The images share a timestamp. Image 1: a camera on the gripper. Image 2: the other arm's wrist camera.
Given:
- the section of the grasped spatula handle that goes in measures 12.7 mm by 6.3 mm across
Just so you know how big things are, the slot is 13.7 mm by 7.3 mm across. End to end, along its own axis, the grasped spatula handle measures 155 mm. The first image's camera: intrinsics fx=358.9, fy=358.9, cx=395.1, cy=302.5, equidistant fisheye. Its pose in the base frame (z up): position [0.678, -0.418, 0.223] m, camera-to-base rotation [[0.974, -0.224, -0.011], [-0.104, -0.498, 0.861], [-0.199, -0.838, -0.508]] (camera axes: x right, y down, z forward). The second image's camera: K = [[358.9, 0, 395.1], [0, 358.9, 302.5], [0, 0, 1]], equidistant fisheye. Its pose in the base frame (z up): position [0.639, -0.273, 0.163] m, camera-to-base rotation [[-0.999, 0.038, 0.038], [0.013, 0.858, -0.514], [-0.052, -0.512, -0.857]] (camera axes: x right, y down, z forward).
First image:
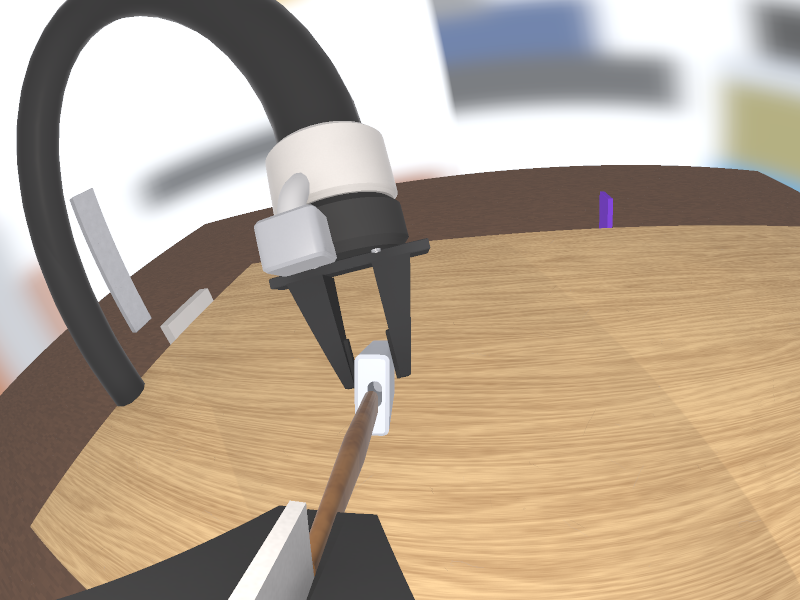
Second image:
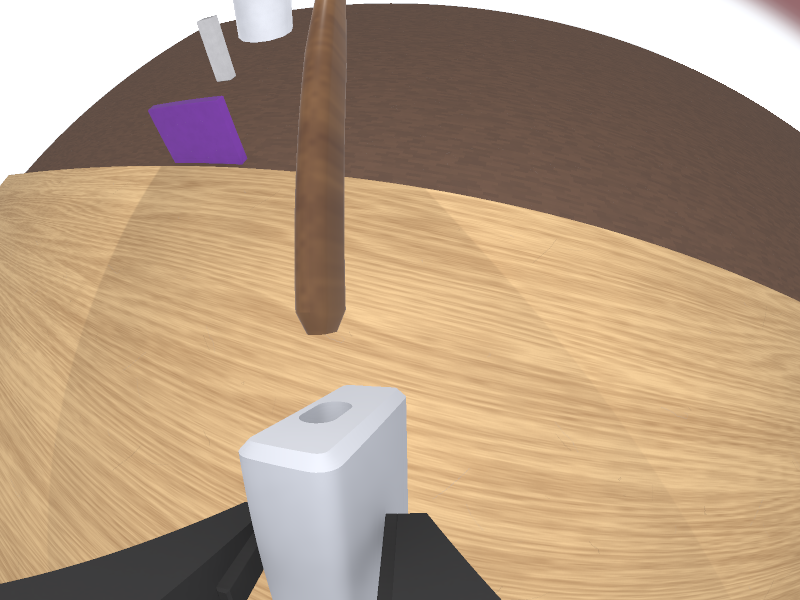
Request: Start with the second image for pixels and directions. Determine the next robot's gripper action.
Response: It's lined up and straight, so slide it straight in.
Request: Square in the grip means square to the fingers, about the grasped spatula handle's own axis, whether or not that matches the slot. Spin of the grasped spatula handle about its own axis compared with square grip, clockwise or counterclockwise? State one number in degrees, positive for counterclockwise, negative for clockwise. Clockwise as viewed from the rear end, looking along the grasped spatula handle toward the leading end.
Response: 0
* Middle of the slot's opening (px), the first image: (374, 394)
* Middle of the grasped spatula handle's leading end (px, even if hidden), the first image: (371, 402)
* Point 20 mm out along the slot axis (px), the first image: (370, 404)
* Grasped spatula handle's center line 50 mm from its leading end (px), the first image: (357, 440)
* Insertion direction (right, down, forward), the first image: [0.03, 0.01, 1.00]
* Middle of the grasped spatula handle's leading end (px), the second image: (322, 332)
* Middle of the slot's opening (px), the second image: (326, 411)
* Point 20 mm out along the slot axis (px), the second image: (321, 305)
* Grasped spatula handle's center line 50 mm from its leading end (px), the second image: (324, 86)
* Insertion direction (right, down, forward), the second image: [0.02, 1.00, 0.02]
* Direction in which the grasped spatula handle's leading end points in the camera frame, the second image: [0.02, 1.00, 0.02]
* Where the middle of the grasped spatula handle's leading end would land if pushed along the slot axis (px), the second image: (326, 411)
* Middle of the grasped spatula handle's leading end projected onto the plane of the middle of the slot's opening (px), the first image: (374, 394)
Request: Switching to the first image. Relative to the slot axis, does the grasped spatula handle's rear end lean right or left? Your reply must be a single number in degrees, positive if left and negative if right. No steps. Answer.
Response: 0
